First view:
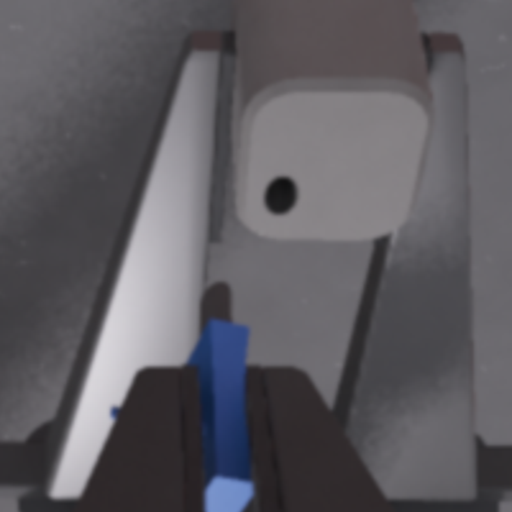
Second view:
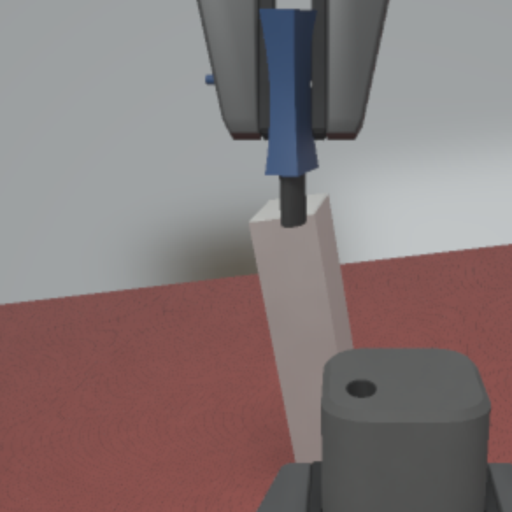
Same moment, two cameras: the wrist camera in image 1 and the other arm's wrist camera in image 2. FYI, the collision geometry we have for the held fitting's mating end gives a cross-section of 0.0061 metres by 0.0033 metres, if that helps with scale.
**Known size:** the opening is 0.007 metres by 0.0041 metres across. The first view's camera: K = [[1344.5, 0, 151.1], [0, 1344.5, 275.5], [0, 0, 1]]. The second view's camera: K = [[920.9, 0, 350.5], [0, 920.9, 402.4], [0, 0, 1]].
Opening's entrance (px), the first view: (281, 196)
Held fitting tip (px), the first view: (215, 297)
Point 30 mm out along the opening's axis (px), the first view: (296, 379)
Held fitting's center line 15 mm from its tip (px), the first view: (218, 401)
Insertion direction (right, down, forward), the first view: [0.00, -0.76, 0.66]
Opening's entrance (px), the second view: (361, 388)
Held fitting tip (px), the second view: (293, 223)
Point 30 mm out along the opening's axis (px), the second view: (362, 176)
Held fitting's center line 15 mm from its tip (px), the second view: (291, 112)
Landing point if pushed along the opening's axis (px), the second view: (297, 373)
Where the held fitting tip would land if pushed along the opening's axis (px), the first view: (210, 162)
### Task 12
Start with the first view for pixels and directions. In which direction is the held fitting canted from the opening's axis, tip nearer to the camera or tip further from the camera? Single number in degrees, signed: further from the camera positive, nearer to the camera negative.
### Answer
0
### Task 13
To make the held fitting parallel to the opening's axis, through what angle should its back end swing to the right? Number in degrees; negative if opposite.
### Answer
0
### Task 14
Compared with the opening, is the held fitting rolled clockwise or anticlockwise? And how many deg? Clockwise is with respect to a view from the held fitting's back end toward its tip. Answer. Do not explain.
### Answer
17° clockwise
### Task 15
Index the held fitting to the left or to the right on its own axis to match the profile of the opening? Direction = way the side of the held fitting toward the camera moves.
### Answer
Left
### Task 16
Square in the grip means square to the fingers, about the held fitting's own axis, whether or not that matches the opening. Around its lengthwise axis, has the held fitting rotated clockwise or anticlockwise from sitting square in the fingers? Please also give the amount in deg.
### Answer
17° clockwise
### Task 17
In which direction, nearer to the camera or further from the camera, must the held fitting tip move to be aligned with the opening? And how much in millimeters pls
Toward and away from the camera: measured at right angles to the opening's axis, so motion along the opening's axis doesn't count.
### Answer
7.0 mm further
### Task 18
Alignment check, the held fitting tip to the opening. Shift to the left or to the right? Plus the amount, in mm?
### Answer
8.9 mm right
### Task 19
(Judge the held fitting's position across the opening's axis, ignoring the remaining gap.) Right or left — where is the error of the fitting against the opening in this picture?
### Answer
Left
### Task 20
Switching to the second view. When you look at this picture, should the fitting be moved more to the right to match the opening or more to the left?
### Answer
right
